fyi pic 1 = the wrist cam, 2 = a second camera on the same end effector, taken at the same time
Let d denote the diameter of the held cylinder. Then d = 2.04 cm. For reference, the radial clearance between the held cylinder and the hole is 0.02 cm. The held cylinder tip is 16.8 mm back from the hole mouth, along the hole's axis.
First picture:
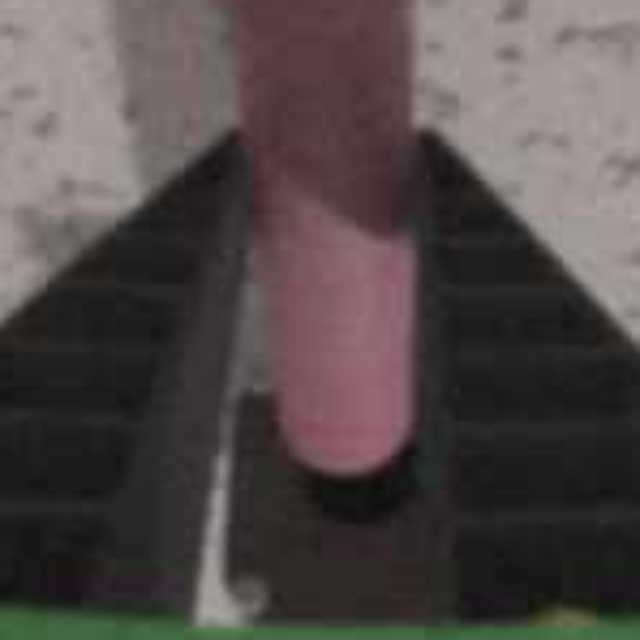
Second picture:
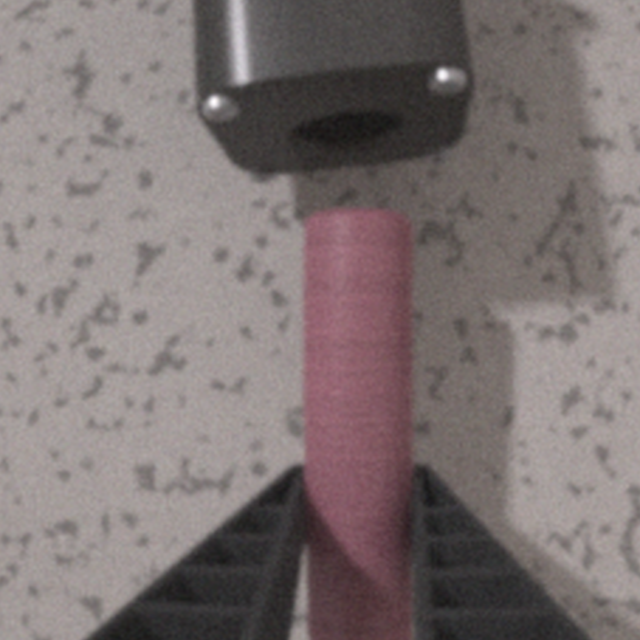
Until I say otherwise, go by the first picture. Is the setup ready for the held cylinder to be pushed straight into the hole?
Not yet. Swing the held cylinder's tail end 7 deg left, pivoting on its tip. Then guide it straight in.
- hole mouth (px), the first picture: x=359, y=466
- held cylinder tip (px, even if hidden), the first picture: x=344, y=421
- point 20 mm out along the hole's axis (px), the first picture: x=343, y=411
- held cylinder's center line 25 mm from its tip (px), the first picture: x=339, y=330
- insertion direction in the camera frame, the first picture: [0.11, 0.72, 0.69]
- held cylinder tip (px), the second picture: x=358, y=216
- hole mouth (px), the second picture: x=349, y=133
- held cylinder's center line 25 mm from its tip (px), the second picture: x=357, y=348
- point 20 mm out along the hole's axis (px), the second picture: x=359, y=233
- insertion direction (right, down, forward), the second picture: [-0.11, -0.99, -0.01]
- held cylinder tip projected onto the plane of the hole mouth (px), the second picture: x=349, y=133
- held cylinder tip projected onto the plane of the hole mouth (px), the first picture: x=358, y=467
